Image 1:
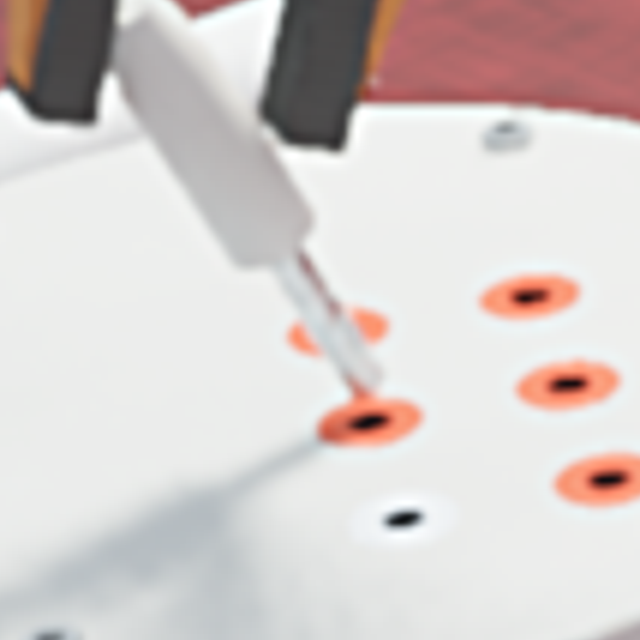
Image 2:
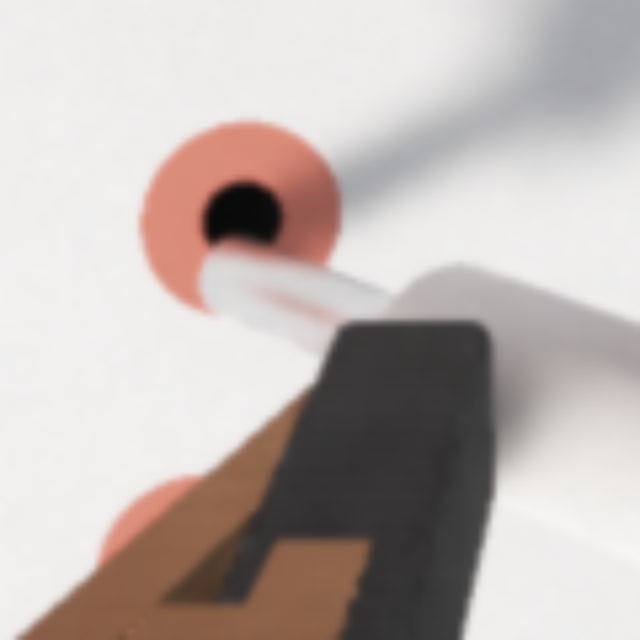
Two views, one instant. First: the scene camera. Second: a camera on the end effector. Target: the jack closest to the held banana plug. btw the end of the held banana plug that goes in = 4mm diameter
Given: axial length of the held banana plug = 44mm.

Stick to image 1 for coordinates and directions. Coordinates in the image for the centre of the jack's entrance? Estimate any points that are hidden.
(370, 422)
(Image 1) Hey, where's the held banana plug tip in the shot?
(370, 388)
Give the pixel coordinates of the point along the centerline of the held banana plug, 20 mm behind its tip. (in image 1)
(261, 219)
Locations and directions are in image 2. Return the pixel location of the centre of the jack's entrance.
(242, 220)
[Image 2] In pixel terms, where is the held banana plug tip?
(229, 274)
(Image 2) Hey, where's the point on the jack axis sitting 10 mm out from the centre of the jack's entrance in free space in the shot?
(283, 275)
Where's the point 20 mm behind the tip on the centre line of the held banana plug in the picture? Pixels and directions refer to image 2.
(474, 373)
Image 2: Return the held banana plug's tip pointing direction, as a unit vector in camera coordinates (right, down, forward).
[-0.66, -0.12, 0.74]
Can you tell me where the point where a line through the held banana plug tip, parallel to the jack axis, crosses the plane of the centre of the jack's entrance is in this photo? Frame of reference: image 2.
(221, 262)
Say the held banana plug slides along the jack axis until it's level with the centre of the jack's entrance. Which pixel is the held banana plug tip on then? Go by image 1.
(374, 409)
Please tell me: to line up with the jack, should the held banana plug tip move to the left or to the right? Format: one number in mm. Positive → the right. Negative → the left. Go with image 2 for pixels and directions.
1.1
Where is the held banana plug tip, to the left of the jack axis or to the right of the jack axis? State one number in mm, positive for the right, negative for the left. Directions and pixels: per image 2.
-1.1
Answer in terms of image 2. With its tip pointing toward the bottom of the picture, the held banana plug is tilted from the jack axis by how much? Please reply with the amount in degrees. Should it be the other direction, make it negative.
0
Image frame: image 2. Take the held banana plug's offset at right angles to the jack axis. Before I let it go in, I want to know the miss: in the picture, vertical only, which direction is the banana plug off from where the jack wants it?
Down
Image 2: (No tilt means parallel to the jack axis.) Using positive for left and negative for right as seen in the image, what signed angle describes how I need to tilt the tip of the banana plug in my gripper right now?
-21°
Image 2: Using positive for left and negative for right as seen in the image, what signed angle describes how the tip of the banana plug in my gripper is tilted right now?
21°
